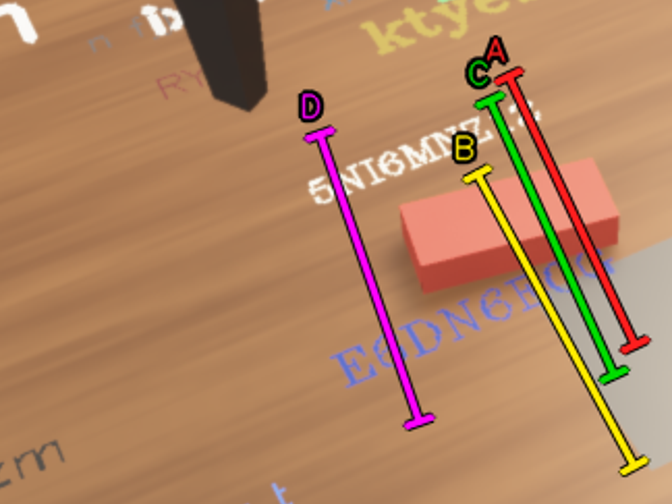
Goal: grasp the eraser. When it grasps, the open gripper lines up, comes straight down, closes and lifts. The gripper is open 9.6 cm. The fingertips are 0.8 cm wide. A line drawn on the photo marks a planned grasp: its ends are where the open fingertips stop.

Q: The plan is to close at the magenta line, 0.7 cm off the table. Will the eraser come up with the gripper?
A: No.
